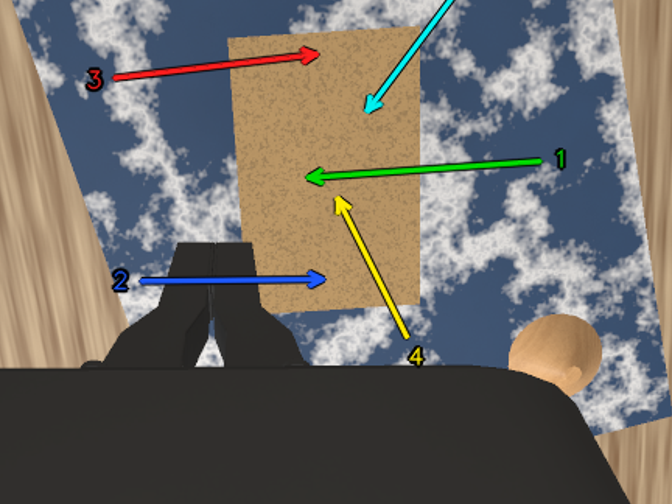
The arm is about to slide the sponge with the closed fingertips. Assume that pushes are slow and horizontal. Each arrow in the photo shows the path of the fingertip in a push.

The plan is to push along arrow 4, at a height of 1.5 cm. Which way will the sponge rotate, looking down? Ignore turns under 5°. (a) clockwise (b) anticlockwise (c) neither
c
